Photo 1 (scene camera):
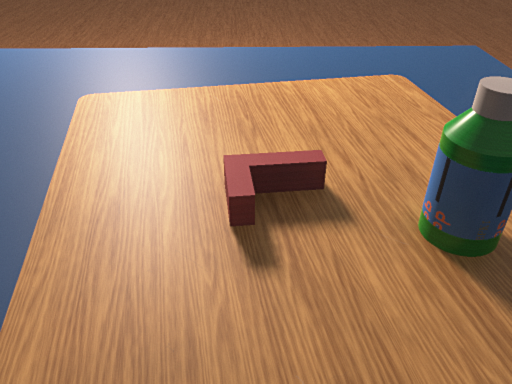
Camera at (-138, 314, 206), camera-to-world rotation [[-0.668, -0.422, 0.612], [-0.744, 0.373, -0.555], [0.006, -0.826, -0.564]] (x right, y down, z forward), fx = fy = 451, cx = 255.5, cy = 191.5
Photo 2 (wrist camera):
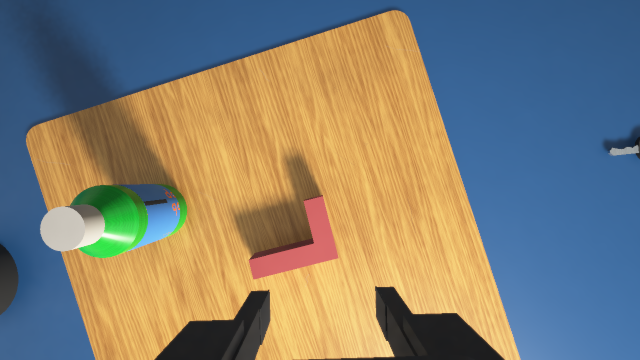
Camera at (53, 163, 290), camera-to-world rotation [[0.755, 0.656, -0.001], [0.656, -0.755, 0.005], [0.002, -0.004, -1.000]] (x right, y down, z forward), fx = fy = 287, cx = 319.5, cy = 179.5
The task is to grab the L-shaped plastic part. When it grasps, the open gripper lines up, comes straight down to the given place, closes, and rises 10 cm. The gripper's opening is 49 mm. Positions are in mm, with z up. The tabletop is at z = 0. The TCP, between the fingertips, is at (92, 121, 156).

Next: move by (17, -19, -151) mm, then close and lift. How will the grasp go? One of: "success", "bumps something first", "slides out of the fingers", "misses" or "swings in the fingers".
bumps something first

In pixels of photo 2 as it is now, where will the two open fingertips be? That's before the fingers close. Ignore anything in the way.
(296, 265) and (346, 263)

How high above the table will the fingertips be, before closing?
6 mm

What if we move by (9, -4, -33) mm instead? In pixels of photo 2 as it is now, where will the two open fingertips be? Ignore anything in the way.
(286, 295) and (371, 292)

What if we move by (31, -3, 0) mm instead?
(316, 354) and (421, 351)

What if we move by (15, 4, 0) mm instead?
(301, 319) and (406, 315)

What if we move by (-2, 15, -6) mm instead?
(289, 274) and (390, 271)

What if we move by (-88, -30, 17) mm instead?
(49, 236) and (171, 232)

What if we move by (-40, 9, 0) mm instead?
(218, 235) and (323, 231)

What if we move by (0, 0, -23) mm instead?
(277, 286) and (367, 284)

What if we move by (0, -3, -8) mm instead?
(269, 301) and (368, 298)
